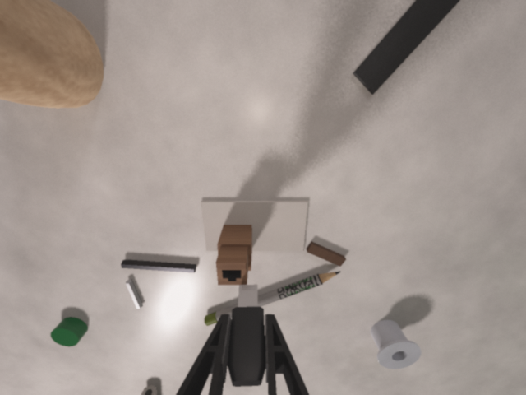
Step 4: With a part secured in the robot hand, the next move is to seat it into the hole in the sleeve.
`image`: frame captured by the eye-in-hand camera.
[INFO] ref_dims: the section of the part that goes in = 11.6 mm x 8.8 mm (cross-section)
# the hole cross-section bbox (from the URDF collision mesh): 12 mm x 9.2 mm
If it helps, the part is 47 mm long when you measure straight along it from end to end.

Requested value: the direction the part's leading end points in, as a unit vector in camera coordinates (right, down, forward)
[-0.03, -0.58, 0.81]
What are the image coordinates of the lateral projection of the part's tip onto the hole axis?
[231, 276]
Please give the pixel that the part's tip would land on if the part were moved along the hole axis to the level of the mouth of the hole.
[248, 285]
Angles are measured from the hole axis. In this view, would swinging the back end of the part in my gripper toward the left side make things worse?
No
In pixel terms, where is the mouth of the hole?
[231, 274]
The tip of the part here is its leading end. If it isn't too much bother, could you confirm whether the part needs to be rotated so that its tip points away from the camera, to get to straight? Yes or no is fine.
Yes
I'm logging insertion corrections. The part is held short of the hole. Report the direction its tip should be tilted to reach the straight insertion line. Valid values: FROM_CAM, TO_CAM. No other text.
FROM_CAM
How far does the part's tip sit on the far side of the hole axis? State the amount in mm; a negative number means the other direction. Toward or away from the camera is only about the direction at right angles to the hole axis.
+7.8
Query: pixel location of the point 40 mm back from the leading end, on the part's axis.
[247, 364]
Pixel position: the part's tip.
[248, 287]
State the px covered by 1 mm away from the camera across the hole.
1.2
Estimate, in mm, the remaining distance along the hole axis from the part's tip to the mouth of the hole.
1.5 mm
